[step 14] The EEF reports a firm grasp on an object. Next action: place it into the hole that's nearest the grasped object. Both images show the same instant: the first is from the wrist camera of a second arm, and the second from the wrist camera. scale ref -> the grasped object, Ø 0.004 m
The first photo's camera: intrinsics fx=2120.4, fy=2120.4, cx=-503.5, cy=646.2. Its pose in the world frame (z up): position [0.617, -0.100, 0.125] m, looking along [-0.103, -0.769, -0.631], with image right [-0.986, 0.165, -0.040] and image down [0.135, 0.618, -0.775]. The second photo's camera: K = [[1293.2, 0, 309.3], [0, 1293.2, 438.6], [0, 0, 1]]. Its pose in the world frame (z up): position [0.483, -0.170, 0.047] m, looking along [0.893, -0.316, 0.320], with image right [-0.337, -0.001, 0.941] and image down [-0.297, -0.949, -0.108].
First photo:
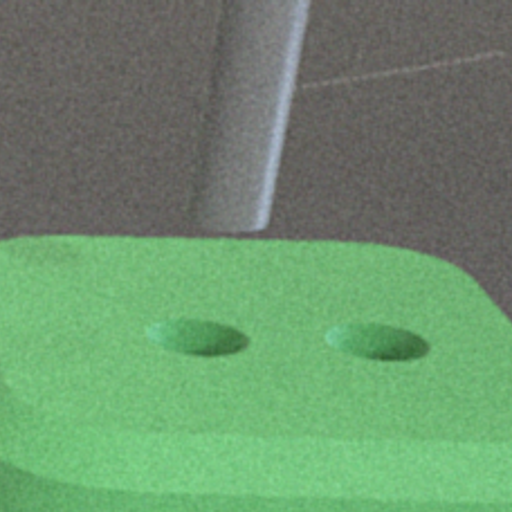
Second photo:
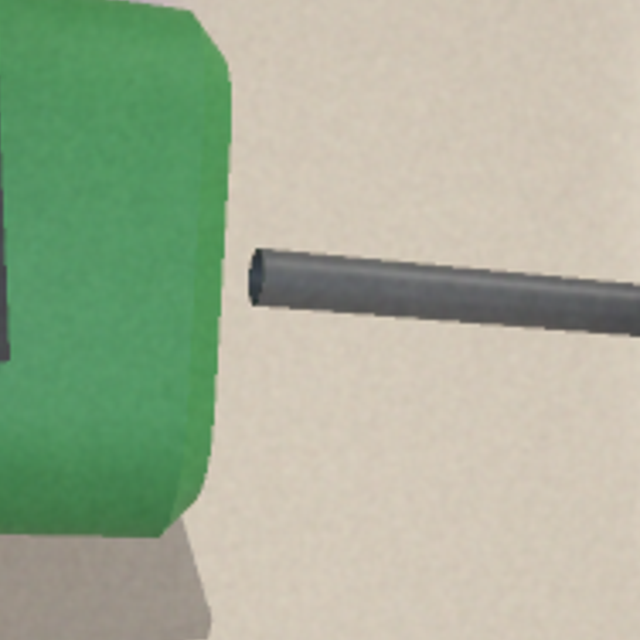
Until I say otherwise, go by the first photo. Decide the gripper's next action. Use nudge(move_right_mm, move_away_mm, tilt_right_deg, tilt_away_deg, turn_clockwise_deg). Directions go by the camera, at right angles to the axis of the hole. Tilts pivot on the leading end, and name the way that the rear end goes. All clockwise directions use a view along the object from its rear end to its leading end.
nudge(-0.3, -0.1, 0, 0, 0)
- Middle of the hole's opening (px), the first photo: [197, 337]
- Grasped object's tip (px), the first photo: [225, 218]
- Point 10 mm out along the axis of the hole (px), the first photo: [230, 146]
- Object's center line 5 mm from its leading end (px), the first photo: [243, 118]
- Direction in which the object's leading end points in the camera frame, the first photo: [0.00, 0.86, 0.51]
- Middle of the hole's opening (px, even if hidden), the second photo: [165, 268]
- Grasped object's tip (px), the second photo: [255, 277]
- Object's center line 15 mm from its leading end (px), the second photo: [453, 294]
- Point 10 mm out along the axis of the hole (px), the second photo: [304, 281]
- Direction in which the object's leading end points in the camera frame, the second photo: [-0.95, -0.05, -0.31]
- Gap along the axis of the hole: 6.3 mm
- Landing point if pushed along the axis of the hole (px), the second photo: [166, 269]
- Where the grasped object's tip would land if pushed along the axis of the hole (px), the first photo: [204, 337]
